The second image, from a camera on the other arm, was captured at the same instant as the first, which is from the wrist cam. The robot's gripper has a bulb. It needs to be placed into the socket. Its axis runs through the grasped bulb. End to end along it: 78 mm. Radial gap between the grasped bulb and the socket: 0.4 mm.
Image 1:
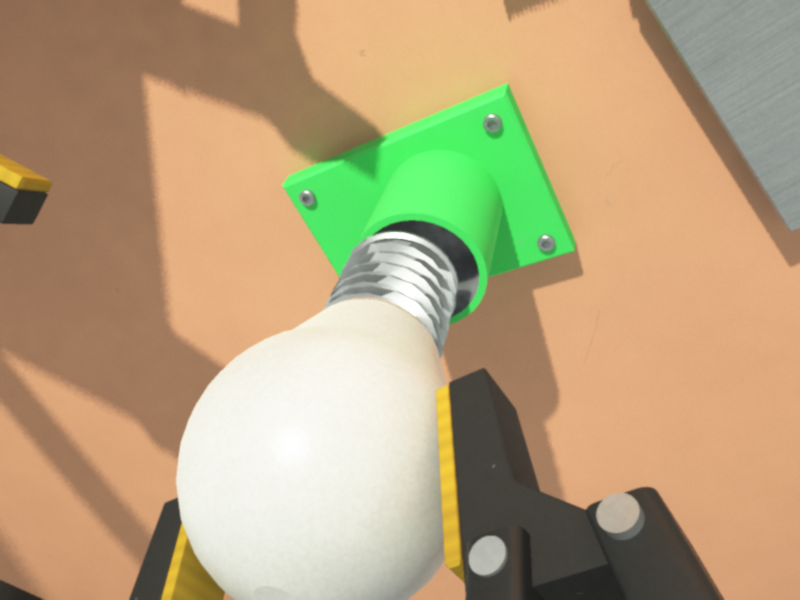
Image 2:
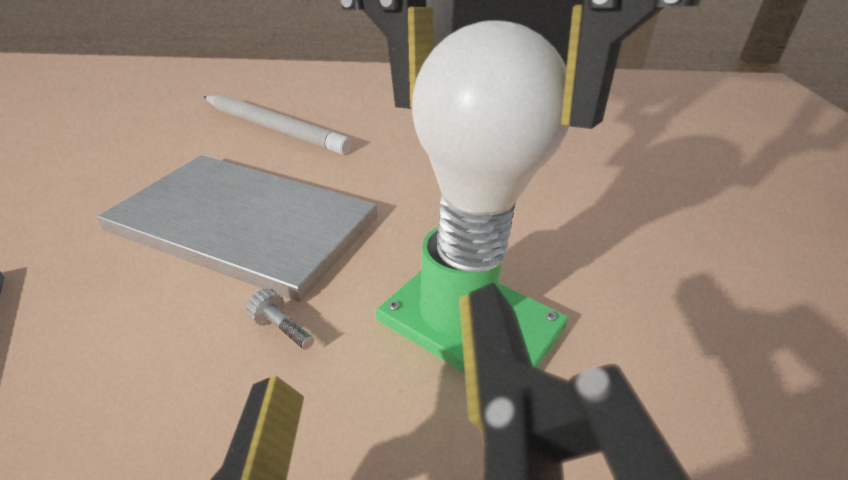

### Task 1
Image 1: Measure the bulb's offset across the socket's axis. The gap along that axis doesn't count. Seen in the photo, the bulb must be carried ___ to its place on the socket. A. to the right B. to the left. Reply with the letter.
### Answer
A
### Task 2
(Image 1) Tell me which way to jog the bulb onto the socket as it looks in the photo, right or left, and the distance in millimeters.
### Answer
Right, 3 millimeters
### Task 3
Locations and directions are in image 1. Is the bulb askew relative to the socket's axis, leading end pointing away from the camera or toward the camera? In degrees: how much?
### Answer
1 degree toward
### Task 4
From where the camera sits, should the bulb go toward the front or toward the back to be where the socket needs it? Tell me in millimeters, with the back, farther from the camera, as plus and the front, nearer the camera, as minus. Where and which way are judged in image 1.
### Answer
-2 mm
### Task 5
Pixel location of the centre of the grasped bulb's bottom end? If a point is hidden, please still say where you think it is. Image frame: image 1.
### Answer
(403, 278)
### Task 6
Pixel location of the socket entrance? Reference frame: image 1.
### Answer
(418, 273)
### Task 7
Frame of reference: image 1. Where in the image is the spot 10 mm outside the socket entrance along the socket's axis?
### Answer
(409, 299)
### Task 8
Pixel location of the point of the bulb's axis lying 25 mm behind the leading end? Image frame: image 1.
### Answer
(374, 350)
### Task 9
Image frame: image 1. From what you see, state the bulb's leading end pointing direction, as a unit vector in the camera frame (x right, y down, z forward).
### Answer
[0.23, -0.59, 0.78]
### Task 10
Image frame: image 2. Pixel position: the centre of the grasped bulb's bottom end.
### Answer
(471, 250)
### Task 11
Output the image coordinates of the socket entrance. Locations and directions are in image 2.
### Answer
(462, 246)
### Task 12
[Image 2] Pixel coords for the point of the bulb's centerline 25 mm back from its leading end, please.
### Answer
(479, 192)
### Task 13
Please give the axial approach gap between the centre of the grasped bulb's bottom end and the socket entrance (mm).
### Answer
0
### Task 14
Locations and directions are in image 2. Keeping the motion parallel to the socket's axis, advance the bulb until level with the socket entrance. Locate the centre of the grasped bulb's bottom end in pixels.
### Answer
(470, 251)
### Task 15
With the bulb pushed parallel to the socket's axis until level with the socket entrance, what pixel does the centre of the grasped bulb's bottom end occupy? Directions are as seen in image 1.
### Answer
(403, 277)
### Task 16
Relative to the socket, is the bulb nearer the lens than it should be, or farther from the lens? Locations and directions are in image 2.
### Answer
Nearer
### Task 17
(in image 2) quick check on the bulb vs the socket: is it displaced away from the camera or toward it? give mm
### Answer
toward the camera, 2 mm
